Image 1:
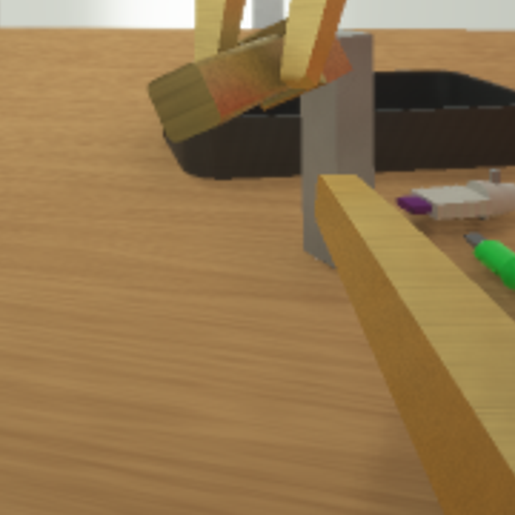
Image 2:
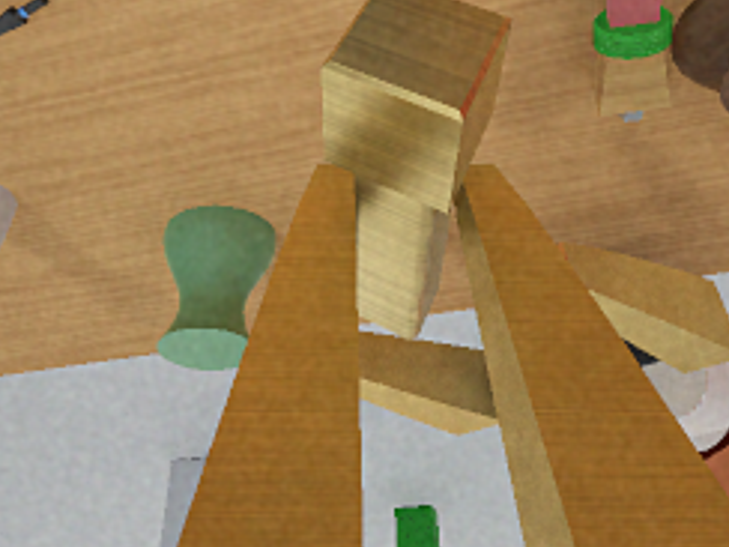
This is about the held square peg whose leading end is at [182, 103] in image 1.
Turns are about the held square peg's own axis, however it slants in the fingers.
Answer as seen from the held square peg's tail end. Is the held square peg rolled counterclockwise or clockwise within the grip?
clockwise
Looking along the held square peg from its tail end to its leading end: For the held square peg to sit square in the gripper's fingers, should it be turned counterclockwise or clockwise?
counterclockwise
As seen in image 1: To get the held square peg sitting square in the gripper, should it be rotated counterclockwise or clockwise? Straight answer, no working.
clockwise
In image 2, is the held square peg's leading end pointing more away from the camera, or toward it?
away
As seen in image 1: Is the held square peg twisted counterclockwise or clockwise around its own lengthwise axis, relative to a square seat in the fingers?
counterclockwise
